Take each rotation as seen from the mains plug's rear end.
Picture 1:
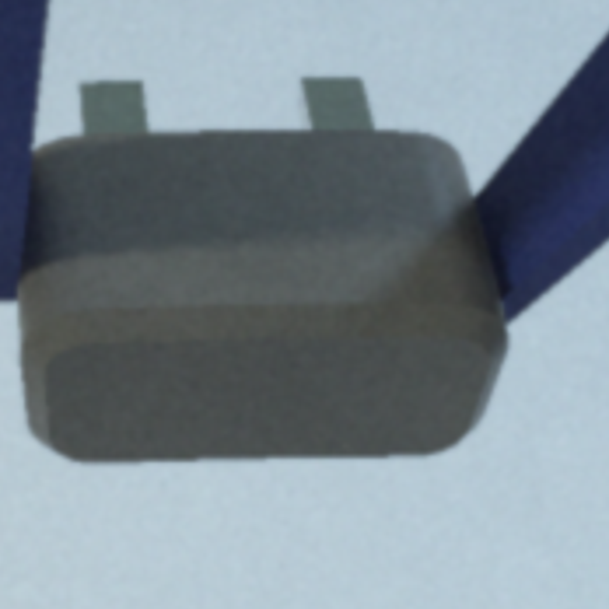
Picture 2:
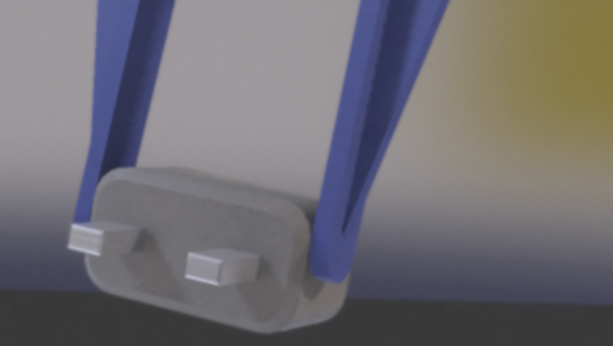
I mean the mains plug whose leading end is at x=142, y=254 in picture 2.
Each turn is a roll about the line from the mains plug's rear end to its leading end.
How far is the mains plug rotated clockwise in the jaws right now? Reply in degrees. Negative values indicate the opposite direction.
-6
